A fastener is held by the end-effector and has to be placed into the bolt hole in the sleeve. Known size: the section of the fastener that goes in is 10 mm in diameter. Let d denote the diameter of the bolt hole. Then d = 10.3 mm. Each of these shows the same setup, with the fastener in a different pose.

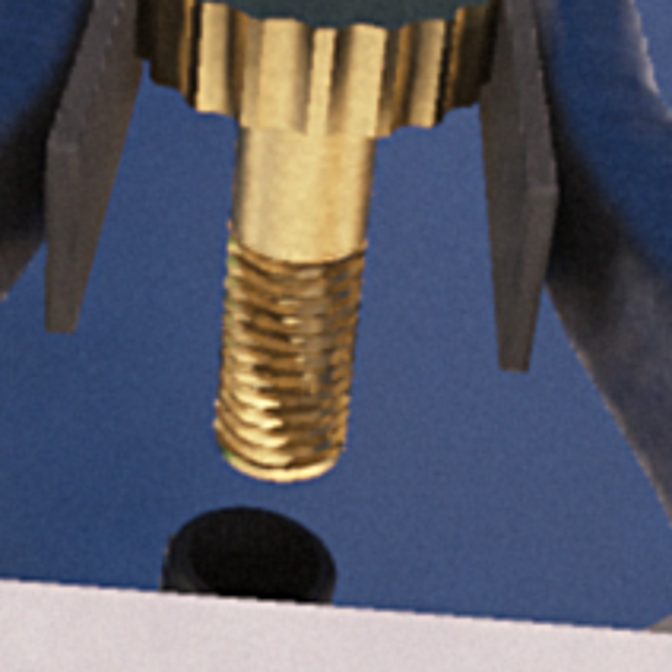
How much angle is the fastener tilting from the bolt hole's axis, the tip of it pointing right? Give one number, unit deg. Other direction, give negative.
6
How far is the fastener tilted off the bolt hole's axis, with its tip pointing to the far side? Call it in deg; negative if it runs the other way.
1
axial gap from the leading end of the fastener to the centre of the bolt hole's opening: 10.1 mm

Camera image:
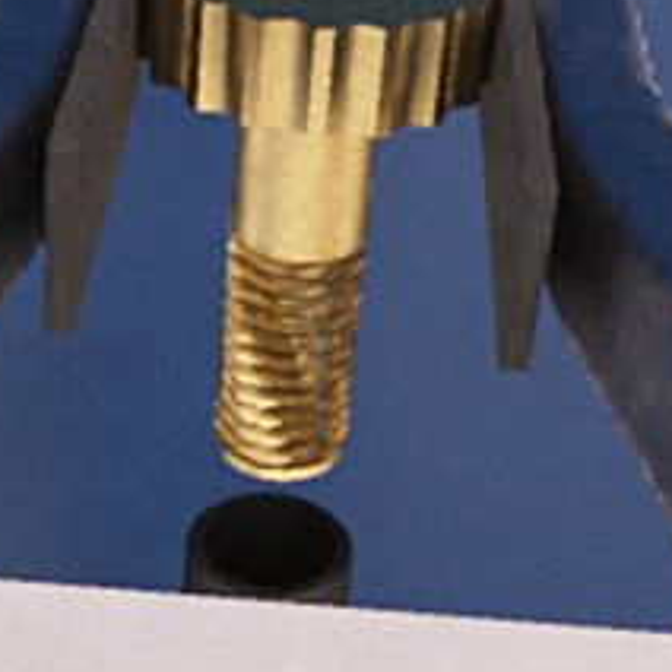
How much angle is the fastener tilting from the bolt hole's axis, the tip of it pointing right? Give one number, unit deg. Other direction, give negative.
0
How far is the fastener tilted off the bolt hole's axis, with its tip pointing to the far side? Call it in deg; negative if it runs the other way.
0
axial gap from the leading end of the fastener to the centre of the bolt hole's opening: 9.7 mm

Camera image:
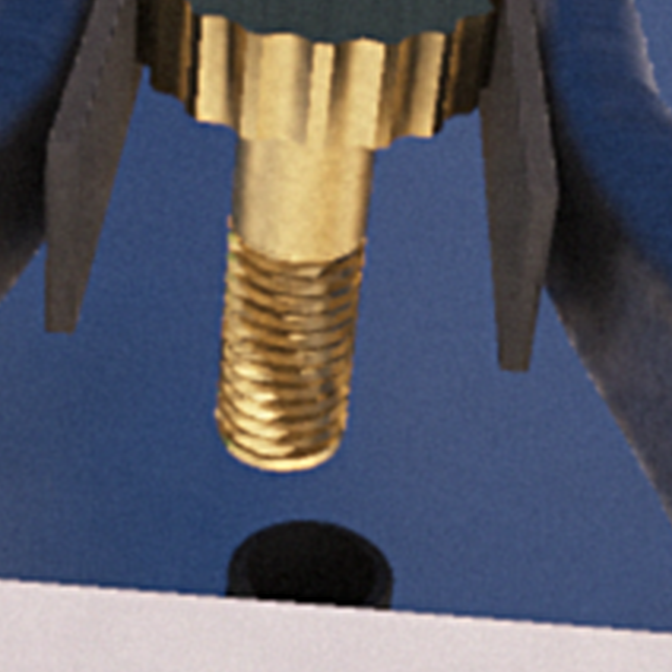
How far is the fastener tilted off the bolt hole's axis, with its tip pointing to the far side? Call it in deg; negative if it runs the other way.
3
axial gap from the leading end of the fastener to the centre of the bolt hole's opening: 11.8 mm

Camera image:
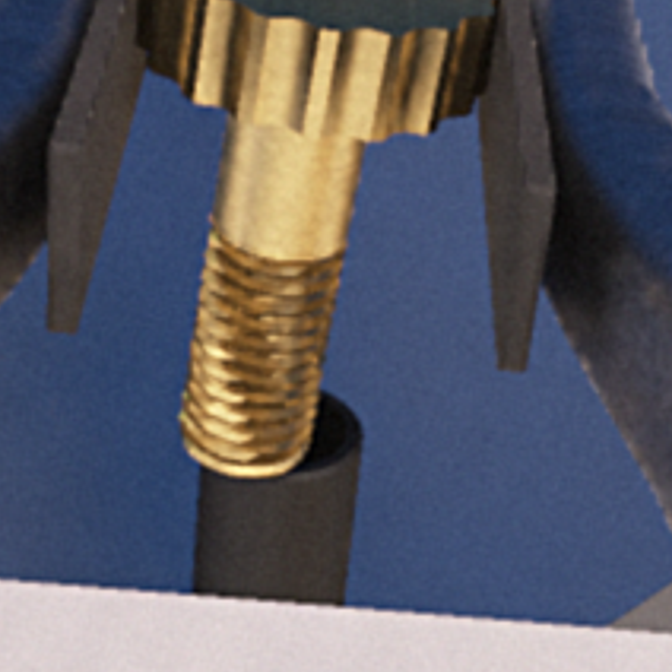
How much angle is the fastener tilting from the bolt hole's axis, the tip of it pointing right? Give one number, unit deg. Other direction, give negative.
-4
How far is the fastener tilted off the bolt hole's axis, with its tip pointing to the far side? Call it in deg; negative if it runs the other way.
0
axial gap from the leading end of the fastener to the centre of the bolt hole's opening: 5.4 mm

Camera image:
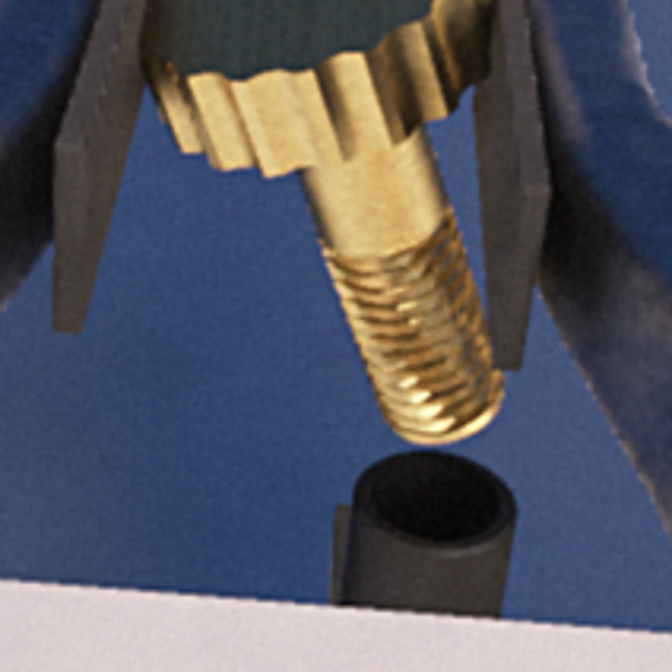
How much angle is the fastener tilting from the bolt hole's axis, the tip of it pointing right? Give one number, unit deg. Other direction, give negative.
19
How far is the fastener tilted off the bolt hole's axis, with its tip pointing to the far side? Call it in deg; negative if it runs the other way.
11
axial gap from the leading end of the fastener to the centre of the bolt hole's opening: 8.3 mm

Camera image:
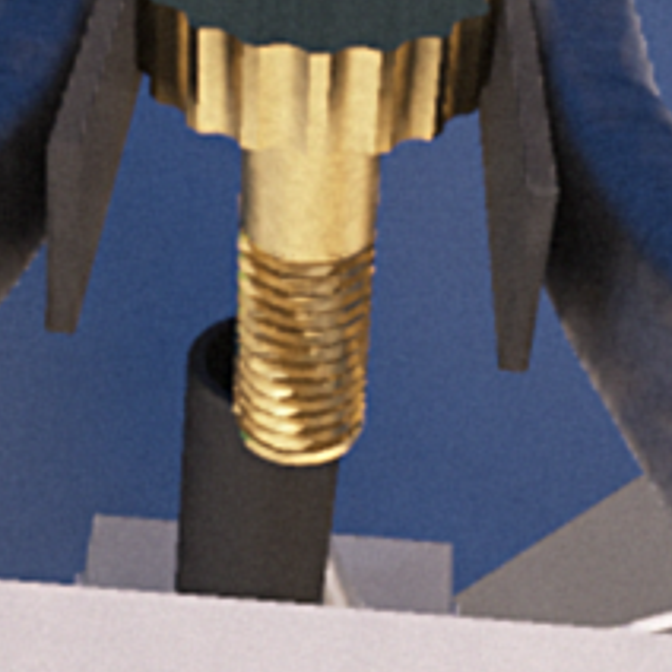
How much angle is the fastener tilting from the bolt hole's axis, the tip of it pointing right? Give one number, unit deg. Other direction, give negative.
2
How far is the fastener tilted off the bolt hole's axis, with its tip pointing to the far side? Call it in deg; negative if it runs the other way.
0
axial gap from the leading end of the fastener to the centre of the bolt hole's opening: 0.3 mm

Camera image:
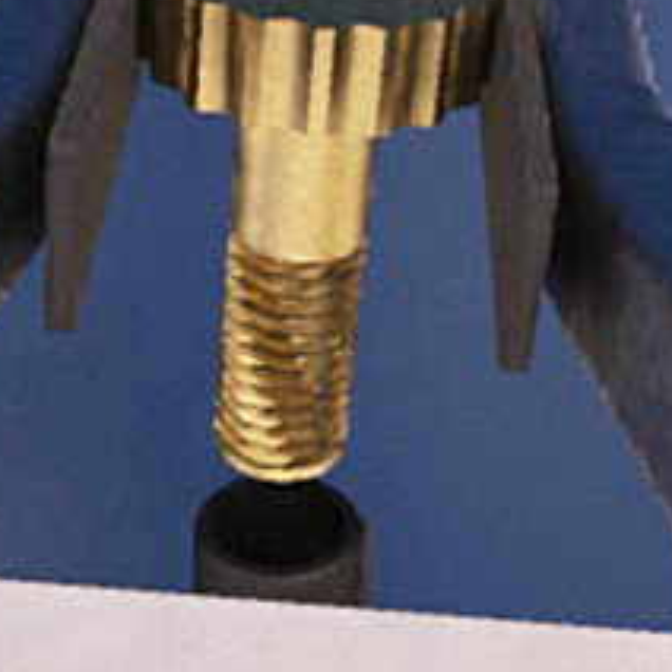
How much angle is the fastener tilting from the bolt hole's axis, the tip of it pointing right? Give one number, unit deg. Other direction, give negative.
-3
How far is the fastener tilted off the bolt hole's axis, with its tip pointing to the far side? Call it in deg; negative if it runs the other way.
-1
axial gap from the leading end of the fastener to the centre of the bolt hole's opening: 7.9 mm
